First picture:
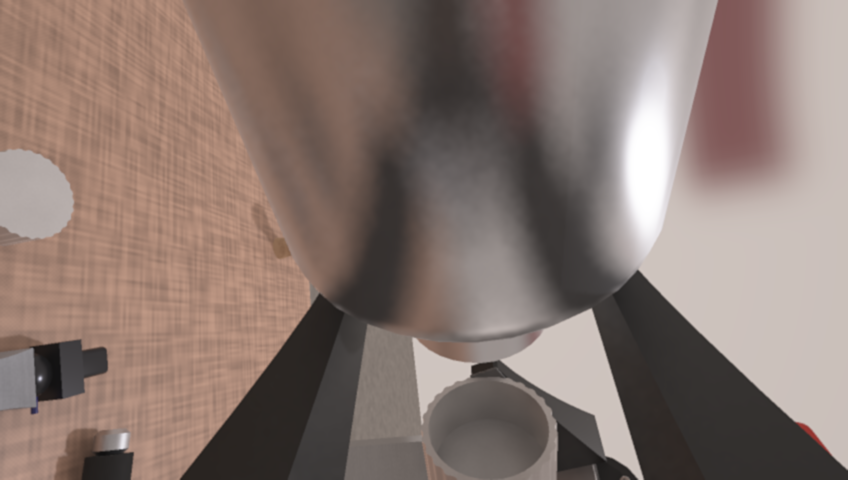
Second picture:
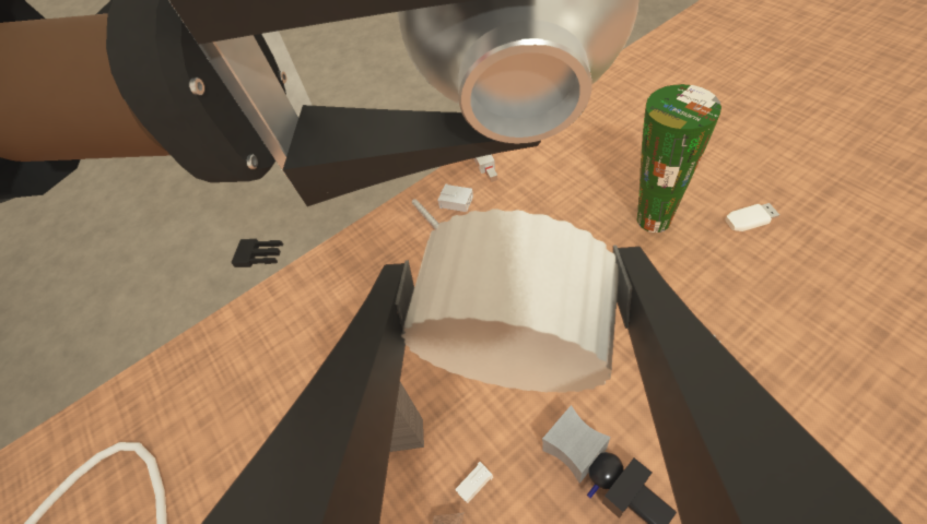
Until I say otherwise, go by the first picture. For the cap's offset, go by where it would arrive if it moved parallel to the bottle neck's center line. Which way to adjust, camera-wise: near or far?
Far.
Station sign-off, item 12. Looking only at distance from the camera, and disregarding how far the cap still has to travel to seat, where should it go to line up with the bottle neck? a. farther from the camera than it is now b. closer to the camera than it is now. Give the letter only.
a
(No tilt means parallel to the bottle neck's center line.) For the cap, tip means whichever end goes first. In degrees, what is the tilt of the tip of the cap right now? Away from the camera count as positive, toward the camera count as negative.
+13°
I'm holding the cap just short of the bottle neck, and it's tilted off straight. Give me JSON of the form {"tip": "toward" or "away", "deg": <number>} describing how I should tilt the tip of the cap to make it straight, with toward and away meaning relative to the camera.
{"tip": "toward", "deg": 13}
